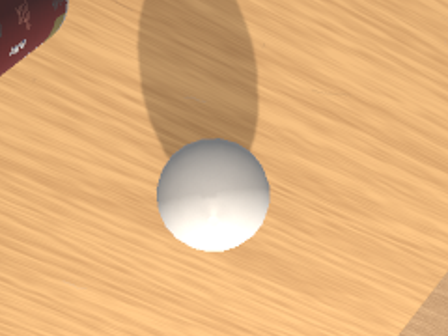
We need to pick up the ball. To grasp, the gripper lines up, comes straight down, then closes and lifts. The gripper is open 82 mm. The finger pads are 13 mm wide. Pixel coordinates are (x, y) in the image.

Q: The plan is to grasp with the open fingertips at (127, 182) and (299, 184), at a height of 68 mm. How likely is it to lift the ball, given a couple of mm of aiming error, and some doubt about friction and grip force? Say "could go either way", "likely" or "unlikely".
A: unlikely
